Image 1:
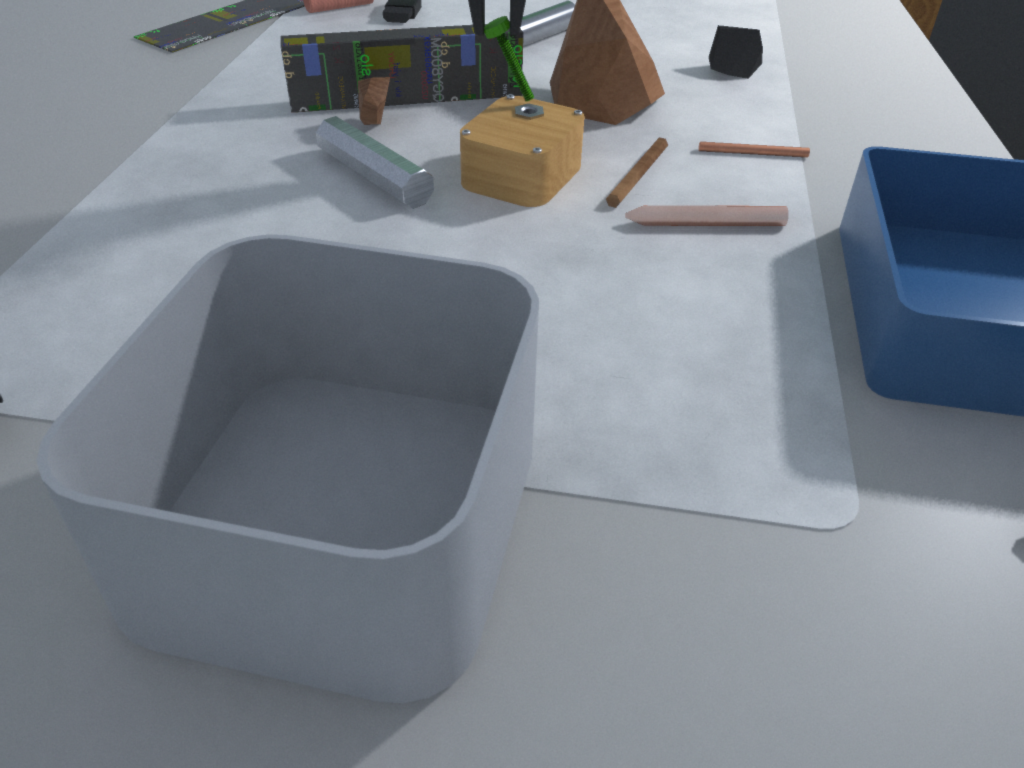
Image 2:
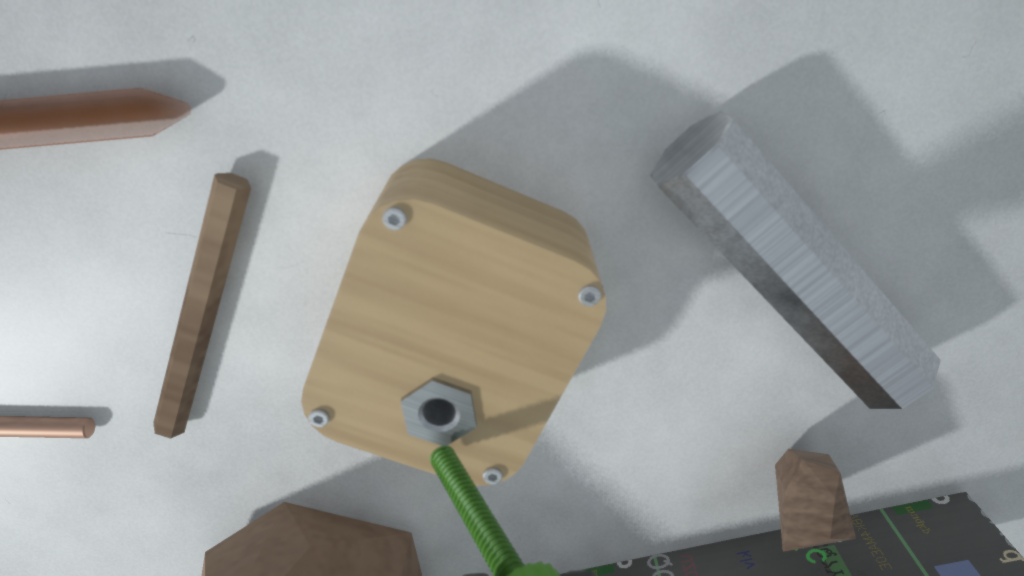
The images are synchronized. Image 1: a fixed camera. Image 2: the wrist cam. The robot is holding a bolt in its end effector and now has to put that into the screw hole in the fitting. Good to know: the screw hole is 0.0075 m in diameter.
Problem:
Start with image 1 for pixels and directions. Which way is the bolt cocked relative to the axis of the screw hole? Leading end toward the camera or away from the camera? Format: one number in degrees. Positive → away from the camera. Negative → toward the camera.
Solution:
-3
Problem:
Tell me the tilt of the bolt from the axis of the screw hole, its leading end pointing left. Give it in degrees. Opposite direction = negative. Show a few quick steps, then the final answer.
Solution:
Leading end at (529, 98)
30 mm back along its center line: (506, 48)
If it were straight, that would be at (531, 44)
The difference has a component of 24.4 px left
At about 1.86 px/mm, that's 24.4 / 1.86 = 13.1 mm
Its rear end leans asin(13.1 / 30) = 26° that way, so its leading end points right
Answer: -26
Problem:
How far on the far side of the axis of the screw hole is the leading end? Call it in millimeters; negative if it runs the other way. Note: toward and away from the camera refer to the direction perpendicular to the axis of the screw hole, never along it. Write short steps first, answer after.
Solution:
Image 1: leading end at (529, 98), screw hole at (529, 110)
Image 2: leading end at (441, 455), screw hole at (438, 414)
Let g be the gap along the axis, d the offset away from image 1's camera, and s the offset to the right in image 1
s ≈ 0.0 mm
In image 1 it looks 5.9 mm out along the axis: 0.91 g + 0.41 d = 5.9
In image 2 it looks 8.7 mm out along the axis: 0.6 g + 0.78 d + 0.17 s = 8.7
Solving: g = 2.2 mm, d = 9.4 mm
Answer: +9.4
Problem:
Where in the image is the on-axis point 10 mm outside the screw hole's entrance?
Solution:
(529, 92)
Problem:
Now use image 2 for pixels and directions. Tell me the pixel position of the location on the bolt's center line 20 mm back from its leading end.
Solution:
(477, 516)
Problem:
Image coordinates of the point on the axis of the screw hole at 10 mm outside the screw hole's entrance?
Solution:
(434, 443)
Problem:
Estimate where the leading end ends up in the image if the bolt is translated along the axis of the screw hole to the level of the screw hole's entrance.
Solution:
(442, 448)
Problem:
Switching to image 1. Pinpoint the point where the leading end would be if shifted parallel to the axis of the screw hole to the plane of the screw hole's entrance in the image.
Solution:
(529, 102)
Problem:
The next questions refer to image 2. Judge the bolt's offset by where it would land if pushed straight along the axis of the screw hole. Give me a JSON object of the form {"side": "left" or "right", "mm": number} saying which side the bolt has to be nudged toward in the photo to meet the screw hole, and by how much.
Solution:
{"side": "left", "mm": 1.9}
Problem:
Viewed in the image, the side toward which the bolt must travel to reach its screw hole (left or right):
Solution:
Left
